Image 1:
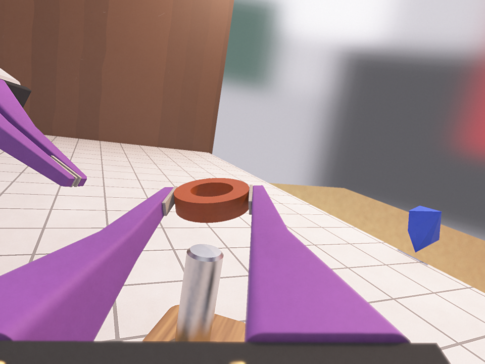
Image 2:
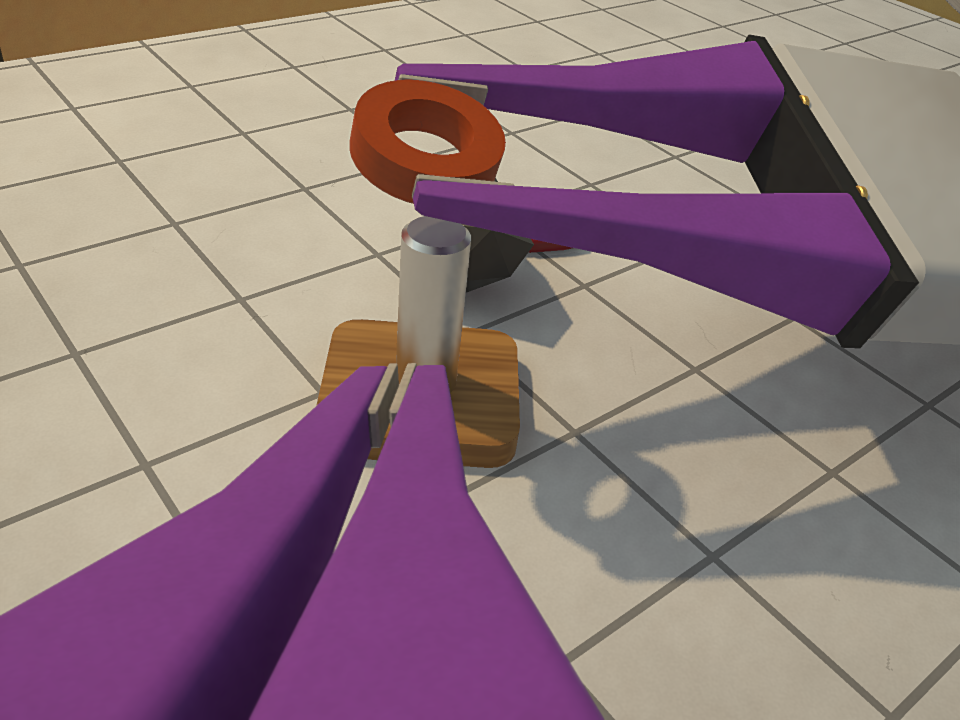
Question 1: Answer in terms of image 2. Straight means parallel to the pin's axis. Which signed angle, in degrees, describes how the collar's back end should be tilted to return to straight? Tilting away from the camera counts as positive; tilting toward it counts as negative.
+9.6°
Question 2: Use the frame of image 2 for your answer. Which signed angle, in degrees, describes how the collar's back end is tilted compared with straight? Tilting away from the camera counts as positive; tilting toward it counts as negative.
-9.6°
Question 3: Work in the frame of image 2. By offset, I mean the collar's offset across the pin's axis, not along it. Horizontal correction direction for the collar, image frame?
right
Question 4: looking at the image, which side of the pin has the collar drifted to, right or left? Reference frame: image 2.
left
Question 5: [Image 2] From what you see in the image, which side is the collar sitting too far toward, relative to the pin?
The left
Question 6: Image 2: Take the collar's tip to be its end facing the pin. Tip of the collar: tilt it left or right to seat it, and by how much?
Right by 9.1°
